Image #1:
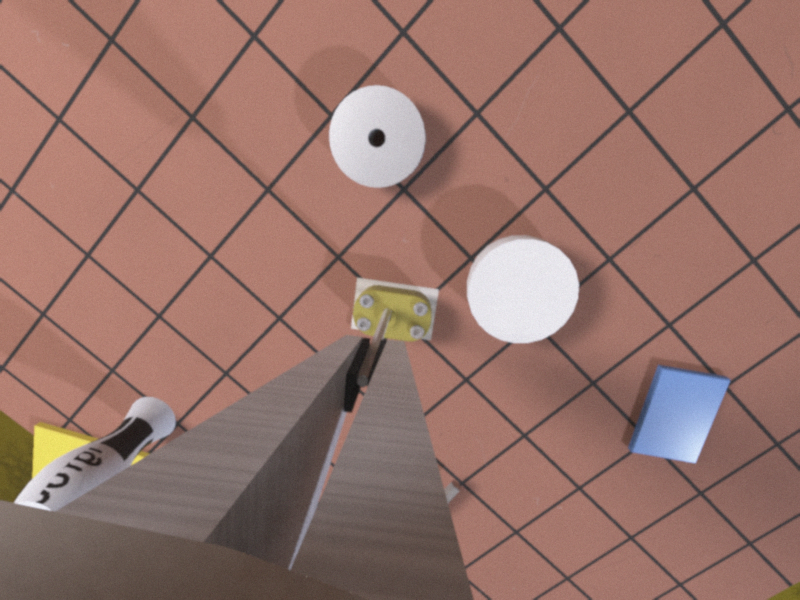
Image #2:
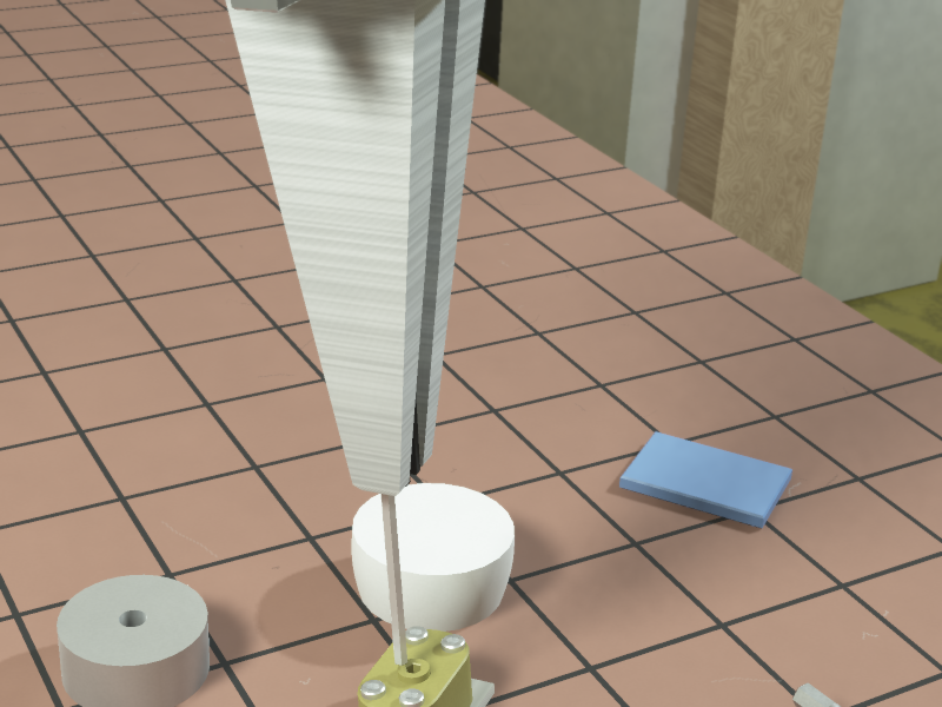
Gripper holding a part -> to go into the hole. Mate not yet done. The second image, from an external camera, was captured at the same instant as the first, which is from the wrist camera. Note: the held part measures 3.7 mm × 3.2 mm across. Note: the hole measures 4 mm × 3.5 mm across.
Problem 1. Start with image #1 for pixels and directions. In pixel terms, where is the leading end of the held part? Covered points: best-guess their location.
(387, 311)
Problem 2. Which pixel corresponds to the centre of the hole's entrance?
(387, 318)
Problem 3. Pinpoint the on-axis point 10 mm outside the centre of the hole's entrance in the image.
(385, 323)
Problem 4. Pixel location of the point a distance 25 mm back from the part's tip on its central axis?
(382, 326)
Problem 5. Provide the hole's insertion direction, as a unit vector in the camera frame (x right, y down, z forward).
[0.05, -0.18, 0.98]
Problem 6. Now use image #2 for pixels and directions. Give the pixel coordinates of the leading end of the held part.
(401, 661)
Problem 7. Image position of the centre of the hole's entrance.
(413, 668)
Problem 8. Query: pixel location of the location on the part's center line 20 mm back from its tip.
(395, 594)
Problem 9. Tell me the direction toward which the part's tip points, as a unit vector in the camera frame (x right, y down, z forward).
[0.05, 0.90, 0.43]
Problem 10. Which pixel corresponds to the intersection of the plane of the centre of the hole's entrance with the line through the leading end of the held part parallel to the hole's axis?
(401, 665)
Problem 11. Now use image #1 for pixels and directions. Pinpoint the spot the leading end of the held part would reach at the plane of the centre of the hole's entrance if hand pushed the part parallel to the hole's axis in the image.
(387, 311)
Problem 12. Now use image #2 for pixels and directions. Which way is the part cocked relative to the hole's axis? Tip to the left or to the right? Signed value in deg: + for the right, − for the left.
-0.7
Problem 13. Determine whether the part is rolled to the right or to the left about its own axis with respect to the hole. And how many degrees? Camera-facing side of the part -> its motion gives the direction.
Can't tell exactly from this view: probably between 17.0 deg left and 12.0 deg right. I'd look again from closer, or from another side.
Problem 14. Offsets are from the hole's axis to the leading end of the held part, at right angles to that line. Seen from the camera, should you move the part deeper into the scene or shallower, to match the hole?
Shallower
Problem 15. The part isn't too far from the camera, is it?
Yes, it is.
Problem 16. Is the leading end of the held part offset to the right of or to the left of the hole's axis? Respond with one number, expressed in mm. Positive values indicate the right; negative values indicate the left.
-2.9
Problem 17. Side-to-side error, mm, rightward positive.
-2.9 mm
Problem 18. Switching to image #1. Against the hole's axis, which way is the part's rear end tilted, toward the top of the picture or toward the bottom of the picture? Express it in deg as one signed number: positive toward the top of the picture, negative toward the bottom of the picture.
-0.7
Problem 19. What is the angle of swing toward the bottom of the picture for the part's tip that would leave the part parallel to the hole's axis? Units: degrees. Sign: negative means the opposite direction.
0.7
